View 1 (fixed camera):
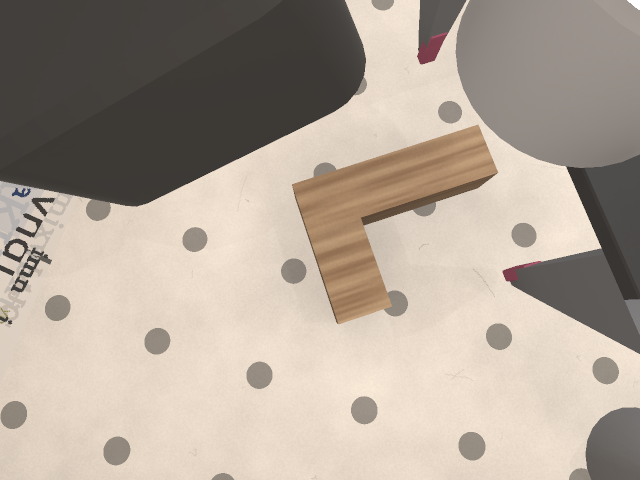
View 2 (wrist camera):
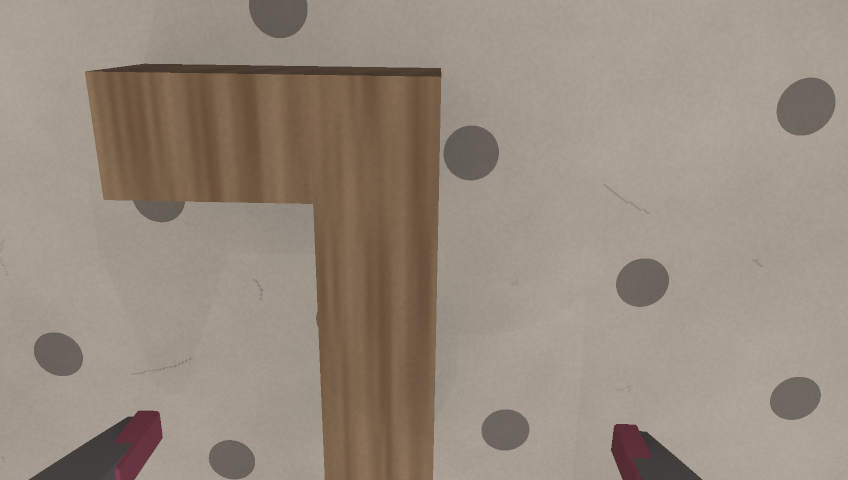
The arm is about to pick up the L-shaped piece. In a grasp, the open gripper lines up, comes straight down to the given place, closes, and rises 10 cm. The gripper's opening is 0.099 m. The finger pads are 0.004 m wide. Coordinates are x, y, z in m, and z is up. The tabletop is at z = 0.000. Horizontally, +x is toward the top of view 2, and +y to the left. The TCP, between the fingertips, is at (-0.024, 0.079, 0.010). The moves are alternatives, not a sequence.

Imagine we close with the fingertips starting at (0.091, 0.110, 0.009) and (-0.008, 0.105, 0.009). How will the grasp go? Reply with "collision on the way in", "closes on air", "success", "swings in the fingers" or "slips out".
success

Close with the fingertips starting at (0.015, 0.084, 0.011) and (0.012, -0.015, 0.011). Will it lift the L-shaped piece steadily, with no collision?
No

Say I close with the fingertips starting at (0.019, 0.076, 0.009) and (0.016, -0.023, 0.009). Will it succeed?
No

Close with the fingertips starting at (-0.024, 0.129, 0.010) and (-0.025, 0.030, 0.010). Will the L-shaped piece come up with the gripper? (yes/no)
yes

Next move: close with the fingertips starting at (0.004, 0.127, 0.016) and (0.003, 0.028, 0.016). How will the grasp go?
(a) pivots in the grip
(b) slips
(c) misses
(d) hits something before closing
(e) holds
e

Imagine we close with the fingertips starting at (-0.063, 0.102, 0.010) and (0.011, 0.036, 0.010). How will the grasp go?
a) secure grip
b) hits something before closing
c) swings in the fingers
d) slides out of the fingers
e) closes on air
d

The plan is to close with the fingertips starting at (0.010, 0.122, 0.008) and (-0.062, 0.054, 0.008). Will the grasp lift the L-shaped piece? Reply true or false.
false

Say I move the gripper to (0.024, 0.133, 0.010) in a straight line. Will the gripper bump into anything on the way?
Yes

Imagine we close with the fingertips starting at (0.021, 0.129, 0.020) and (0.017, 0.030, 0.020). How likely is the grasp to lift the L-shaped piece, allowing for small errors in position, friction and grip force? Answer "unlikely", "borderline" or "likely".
borderline

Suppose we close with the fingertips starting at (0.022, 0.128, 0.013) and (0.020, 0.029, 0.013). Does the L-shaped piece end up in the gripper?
Yes.
